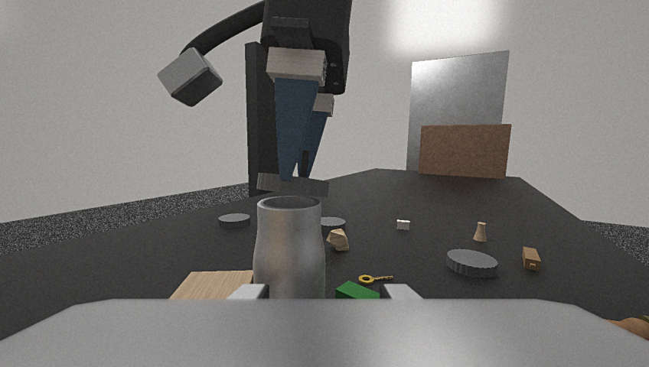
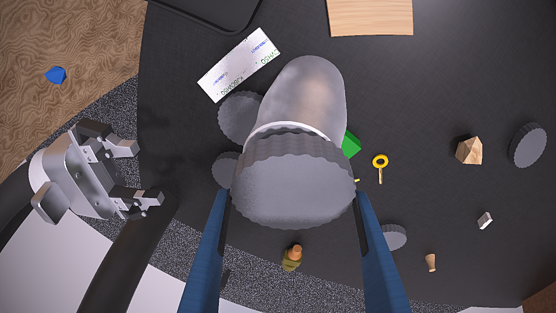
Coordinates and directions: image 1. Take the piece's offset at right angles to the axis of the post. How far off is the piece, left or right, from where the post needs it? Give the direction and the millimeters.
2.4 mm right
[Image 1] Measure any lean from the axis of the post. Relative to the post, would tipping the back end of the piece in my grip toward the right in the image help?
No
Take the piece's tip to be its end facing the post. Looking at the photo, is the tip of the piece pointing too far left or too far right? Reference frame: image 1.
It's pointing too far left.
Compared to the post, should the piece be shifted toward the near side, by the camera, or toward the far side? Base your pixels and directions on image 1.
Toward the near side, 2.1 mm.
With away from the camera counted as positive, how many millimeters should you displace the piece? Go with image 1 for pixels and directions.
-2.1 mm
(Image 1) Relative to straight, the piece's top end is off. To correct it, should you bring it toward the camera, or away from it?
toward
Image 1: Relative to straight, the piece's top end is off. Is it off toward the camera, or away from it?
away
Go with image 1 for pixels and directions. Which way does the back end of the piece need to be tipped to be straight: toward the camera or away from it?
The back end needs to be tipped toward the camera.
